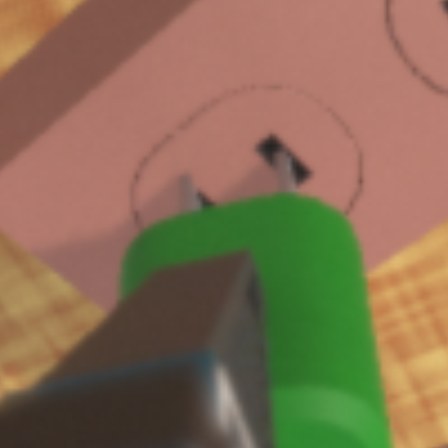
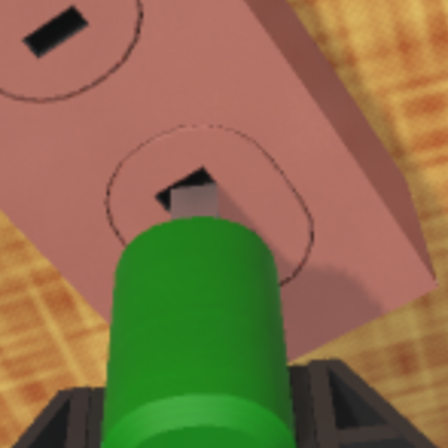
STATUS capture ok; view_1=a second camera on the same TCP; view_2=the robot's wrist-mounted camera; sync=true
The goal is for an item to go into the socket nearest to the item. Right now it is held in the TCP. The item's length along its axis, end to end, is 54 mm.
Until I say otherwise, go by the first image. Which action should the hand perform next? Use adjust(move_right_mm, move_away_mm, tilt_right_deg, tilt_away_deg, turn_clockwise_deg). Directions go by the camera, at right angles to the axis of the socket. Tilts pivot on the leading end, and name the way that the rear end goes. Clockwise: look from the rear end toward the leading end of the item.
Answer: adjust(1.1, 1.4, 0, 0, -27)
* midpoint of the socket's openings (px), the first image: (246, 189)
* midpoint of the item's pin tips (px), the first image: (238, 181)
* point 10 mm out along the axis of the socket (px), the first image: (249, 234)
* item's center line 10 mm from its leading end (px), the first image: (240, 226)
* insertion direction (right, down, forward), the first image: [-0.07, -0.72, 0.69]
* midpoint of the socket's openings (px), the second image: (211, 221)
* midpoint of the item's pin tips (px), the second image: (200, 227)
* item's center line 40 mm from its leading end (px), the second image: (203, 421)
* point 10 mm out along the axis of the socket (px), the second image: (212, 261)
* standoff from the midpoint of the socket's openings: 0.1 mm
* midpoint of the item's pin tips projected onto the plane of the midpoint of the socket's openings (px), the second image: (200, 226)
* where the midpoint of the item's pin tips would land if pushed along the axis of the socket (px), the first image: (238, 180)
